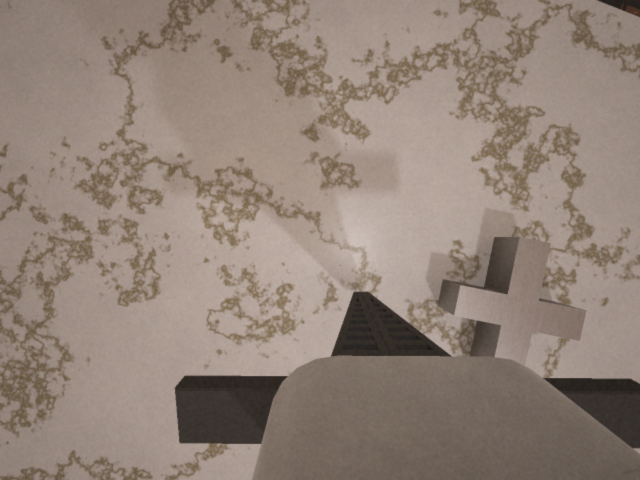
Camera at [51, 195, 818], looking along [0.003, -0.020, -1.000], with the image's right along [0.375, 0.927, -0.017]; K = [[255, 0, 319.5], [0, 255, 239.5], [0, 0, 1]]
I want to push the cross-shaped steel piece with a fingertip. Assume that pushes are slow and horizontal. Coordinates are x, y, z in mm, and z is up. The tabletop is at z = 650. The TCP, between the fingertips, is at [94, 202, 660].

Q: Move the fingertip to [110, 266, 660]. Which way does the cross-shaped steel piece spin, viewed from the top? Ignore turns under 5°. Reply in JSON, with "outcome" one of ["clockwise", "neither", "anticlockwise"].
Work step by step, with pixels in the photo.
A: The push goes from [360, 297] to [467, 282].
In the photo, it goes mostly right.
The center of mass is at [506, 307].
The push's line passes above the center of mass.
Pushing right, above the center of mass, turns it clockwise.
Answer: {"outcome": "clockwise"}
